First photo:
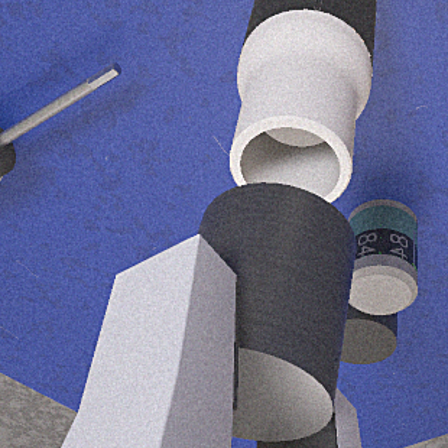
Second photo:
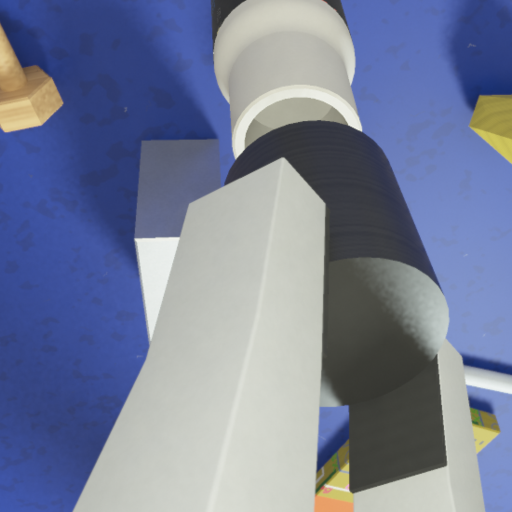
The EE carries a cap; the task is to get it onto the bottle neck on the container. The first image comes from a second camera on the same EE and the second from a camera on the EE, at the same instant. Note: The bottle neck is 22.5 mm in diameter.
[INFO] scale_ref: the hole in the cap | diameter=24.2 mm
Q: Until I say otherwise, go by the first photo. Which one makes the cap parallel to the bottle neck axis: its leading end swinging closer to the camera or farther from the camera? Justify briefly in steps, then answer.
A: If it were straight, the cap would be seen about 46° from end-on
It's seen about 49° from end-on
Its back end leans 49 - 46 = 3° farther from the camera, so its leading end points closer to the camera
Final answer: farther
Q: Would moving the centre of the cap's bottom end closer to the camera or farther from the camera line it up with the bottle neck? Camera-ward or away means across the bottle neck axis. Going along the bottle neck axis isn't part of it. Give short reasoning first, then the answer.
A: The first photo: leading end at (278, 240), bottle neck at (289, 169)
The second photo: leading end at (309, 194), bottle neck at (298, 143)
Let g be the gap along the axis, d the offset away from the first photo's camera, and s the offset to the right in the first photo
s ≈ -0.1 mm
In the first photo it looks 12.0 mm out along the axis: 0.65 g + 0.76 d = 12.0
In the second photo it looks 8.0 mm out along the axis: 0.57 g - 0.81 d - 0.15 s = 8.0
Solving: g = 16.5 mm, d = 1.7 mm
Final answer: closer
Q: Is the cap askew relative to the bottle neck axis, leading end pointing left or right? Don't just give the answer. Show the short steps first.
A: Leading end at (278, 240)
30 mm back along its center line: (244, 389)
If it were straight, that would be at (254, 386)
The difference has a component of 10.4 px left
At about 6.78 px/mm, that's 10.4 / 6.78 = 1.5 mm
Its back end leans asin(1.5 / 30) = 3° that way, so its leading end points right
Final answer: right
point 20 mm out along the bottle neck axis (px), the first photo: (277, 248)
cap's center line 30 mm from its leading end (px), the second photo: (345, 329)
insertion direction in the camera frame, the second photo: [-0.15, -0.68, 0.72]
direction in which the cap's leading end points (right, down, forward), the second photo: [-0.20, -0.65, 0.73]
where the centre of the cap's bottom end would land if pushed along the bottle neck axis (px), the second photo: (299, 135)
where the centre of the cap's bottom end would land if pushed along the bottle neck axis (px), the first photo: (288, 176)
